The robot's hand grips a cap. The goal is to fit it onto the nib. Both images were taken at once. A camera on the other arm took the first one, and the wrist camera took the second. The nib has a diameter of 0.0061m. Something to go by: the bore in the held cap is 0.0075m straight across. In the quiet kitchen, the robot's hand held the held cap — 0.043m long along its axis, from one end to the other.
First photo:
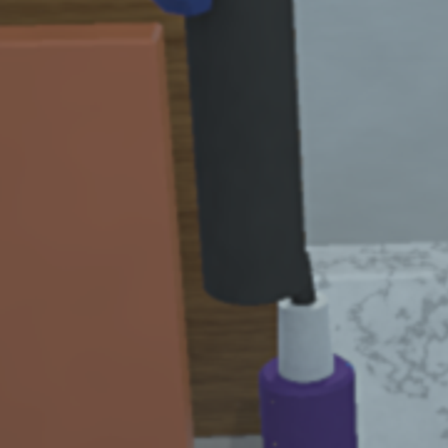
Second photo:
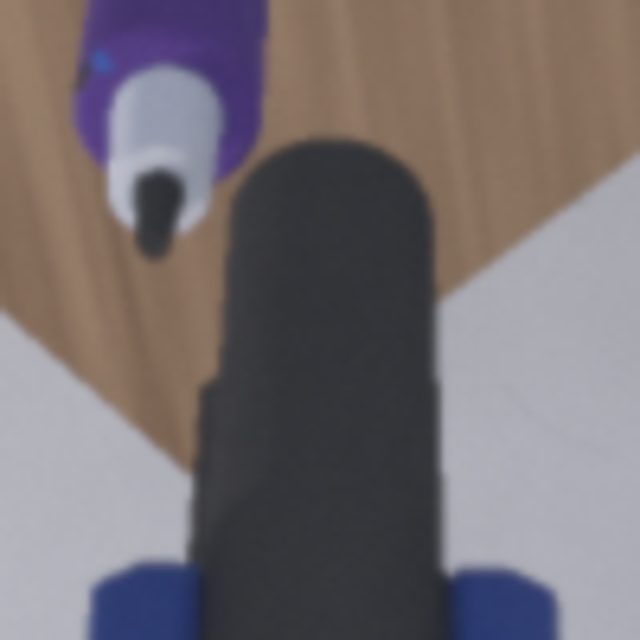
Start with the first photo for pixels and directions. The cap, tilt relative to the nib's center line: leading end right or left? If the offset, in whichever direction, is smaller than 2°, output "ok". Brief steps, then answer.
Leading end at (255, 285)
30 mm back along its center line: (239, 9)
If it were straight, that would be at (239, 9)
The difference has a component of 0.0 px left
At about 10.2 px/mm, that's 0.0 / 10.2 = 0.0 mm
Its rear end leans asin(0.0 / 30) = 0° that way
Answer: ok

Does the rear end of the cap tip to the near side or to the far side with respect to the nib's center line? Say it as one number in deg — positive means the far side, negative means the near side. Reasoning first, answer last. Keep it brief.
If it were straight, the cap would be seen about 66° from end-on
It's seen about 66° from end-on
Its rear end leans 66 - 66 = 0°
Answer: 0

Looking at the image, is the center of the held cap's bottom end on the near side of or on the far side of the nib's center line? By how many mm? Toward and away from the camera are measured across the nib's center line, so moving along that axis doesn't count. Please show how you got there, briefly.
The first photo: leading end at (255, 285), nib at (300, 253)
The second photo: leading end at (331, 224), nib at (153, 246)
Let g be the gap along the axis, d the offset away from the first photo's camera, and s the offset to the right in the first photo
s ≈ -5.0 mm
In the first photo it looks -3.1 mm out along the axis: 0.92 g + 0.39 d = -3.1
In the second photo it looks 9.1 mm across the axis (right is positive): -0.67 d - 0.74 s = 9.1
Solving: g = 0.0 mm, d = -8.1 mm
Answer: 8.1 mm to the near side

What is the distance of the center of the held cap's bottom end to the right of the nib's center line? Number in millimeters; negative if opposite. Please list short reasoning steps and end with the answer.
Leading end at (255, 285), nib at (300, 253)
Gap along the axis ≈ 0.1 mm
Pushed straight on, it lands at (255, 286)
Its miss has a component of 47.0 px left
Scale that way ≈ 9.44 px/mm
Offset = 47.0 / 9.44 = 5.0 mm
Answer: -5.0
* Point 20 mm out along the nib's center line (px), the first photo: (292, 79)
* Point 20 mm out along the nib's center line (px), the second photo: (130, 465)
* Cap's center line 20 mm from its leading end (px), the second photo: (327, 443)
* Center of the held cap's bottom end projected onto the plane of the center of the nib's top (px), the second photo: (331, 223)
